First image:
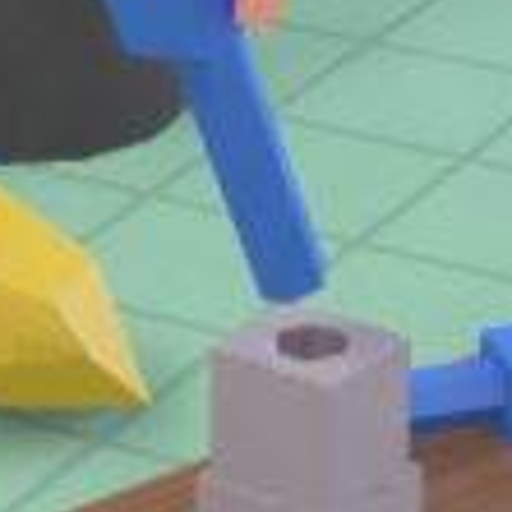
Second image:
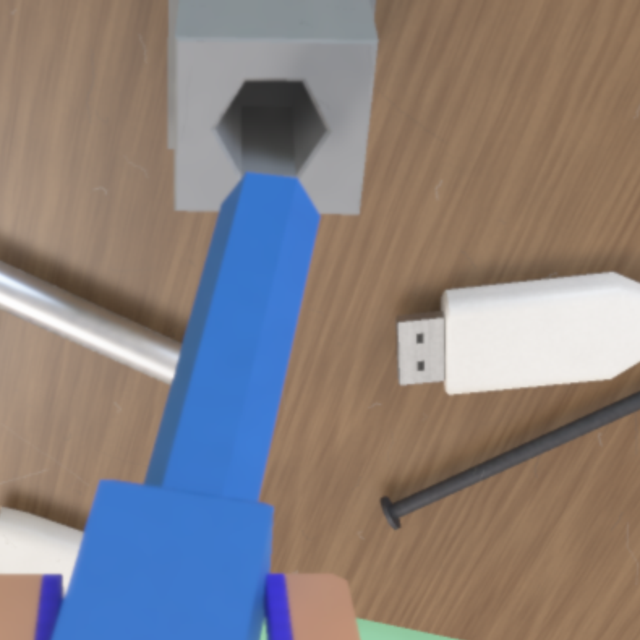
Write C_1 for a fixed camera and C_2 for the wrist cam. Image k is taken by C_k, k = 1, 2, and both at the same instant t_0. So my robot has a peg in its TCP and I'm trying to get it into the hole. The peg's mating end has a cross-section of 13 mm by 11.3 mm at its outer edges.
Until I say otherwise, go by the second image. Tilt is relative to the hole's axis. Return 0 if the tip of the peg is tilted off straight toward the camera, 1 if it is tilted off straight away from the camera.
0
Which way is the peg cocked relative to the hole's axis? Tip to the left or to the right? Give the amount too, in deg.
11° right
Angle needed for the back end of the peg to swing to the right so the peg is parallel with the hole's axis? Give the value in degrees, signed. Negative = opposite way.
11
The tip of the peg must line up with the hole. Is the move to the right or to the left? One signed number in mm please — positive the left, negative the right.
-0.4
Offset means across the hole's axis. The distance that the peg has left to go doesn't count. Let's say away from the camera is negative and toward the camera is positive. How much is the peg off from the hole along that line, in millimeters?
-4.9 mm
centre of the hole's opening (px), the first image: [310, 341]
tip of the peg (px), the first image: [294, 282]
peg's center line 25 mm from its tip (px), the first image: [250, 164]
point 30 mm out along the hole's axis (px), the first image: [312, 184]
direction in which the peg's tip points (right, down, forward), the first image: [0.33, 0.75, 0.58]
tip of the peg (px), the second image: [270, 209]
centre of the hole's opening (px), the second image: [271, 130]
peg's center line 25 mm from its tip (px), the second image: [234, 353]
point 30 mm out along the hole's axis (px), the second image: [274, 234]
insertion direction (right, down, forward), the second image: [0.05, -0.67, 0.74]
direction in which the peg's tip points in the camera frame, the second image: [0.21, -0.83, 0.51]
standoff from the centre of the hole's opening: 13.2 mm
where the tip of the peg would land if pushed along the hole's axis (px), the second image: [269, 166]
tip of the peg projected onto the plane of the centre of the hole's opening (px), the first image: [293, 351]
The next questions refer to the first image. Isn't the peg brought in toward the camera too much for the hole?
Yes
